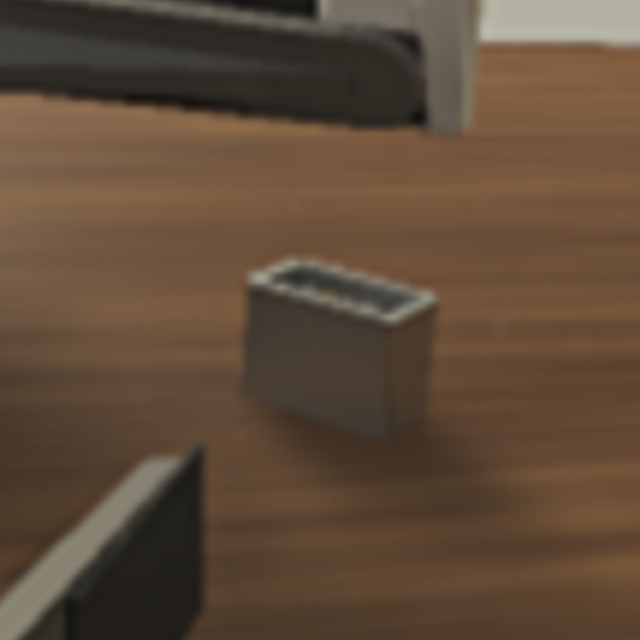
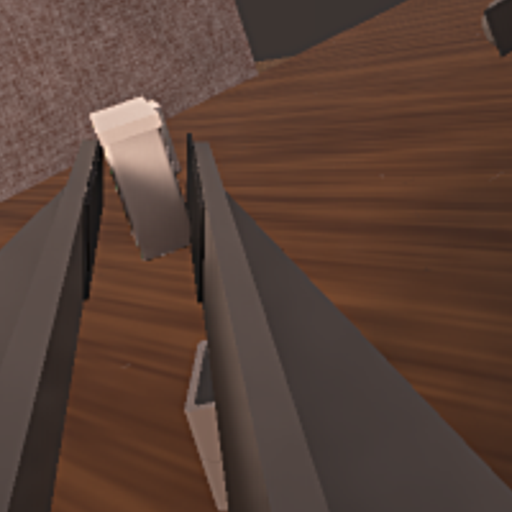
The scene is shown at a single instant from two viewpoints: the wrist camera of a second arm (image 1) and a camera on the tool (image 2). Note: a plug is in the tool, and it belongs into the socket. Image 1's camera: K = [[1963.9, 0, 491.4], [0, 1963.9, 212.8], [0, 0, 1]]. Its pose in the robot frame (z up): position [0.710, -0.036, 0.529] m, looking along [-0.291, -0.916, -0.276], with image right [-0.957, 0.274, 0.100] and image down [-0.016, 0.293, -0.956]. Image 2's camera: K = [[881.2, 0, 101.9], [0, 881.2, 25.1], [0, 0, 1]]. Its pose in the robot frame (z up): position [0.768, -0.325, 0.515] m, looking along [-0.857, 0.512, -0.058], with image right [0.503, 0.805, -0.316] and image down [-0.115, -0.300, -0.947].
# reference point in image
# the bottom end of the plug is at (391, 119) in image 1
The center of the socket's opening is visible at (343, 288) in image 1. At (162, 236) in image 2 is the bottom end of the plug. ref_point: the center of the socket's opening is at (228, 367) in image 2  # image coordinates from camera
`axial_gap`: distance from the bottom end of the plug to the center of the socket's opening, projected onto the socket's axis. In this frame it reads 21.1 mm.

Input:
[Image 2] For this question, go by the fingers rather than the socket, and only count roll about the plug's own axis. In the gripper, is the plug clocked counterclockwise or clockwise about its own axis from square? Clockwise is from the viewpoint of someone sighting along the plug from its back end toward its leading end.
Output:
Counterclockwise
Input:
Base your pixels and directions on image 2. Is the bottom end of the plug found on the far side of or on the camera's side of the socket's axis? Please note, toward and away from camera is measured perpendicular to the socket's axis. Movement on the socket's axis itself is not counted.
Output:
Far side
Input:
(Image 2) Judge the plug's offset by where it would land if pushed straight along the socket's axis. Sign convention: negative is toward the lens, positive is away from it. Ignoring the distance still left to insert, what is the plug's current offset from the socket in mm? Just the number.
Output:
3
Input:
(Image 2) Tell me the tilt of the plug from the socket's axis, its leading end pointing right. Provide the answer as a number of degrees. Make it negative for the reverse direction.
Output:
0
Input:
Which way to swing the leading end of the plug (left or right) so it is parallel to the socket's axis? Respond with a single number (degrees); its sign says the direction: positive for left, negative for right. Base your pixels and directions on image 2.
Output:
0
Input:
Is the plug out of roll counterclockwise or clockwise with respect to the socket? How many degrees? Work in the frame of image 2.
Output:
Counterclockwise, 17°
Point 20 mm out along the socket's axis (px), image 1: (356, 129)
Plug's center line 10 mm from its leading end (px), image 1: (399, 38)
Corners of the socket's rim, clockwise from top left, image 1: (259, 279), (300, 263), (426, 297), (388, 315)
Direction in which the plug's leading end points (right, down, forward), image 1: [-0.10, 0.96, 0.28]
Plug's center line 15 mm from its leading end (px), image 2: (131, 144)
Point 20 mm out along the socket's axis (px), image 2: (187, 243)
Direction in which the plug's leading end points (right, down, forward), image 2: [0.32, 0.95, 0.06]
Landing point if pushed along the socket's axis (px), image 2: (205, 364)
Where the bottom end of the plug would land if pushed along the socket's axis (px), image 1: (377, 285)
